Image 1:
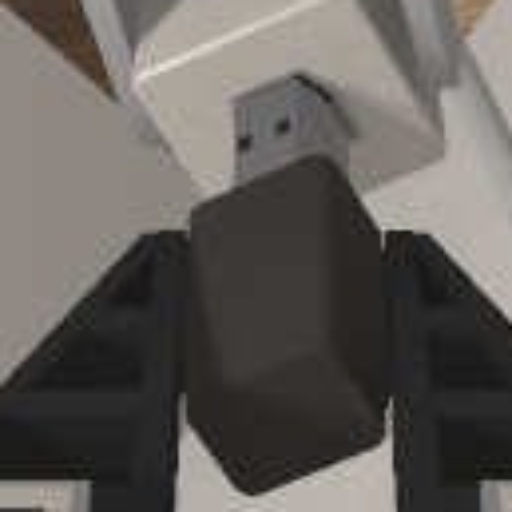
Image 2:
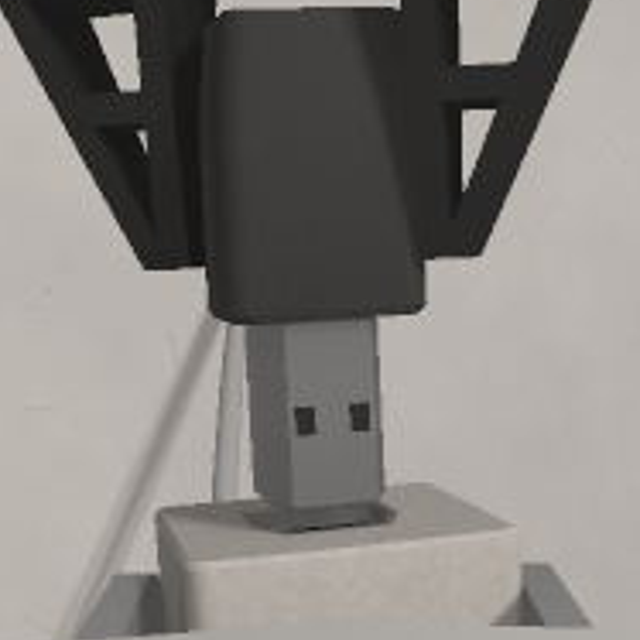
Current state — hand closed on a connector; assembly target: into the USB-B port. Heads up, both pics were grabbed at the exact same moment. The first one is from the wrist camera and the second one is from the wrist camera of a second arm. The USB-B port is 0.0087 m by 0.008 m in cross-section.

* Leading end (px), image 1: x=285, y=120
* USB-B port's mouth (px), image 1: x=291, y=121
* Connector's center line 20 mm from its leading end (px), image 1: x=285, y=300
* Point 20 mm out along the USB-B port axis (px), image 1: x=295, y=302
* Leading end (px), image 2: x=323, y=497
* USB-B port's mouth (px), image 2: x=323, y=517
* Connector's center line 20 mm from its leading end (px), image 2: x=308, y=192
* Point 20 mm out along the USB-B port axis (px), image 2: x=305, y=218
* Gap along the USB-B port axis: 1.6 mm
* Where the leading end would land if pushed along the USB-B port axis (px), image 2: x=325, y=522
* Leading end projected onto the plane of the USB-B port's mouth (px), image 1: x=285, y=107
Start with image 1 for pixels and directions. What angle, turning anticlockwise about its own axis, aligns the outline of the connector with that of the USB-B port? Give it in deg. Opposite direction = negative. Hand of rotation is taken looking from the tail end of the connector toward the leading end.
-1
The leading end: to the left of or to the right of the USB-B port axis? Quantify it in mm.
0.5 mm left
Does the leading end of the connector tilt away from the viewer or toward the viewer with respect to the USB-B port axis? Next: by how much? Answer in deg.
1° away
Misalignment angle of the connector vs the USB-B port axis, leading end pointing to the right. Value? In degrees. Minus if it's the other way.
1
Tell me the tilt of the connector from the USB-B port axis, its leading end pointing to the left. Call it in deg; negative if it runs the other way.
-1
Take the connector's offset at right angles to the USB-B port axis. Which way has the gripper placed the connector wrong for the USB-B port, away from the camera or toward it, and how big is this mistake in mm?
Toward the camera, 1.5 mm.
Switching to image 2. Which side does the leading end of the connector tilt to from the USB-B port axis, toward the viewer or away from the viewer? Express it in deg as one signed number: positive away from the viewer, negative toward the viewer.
1
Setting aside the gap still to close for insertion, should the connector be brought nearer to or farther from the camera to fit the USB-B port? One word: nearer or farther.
farther
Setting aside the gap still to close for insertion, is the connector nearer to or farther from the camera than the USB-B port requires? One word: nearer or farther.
nearer
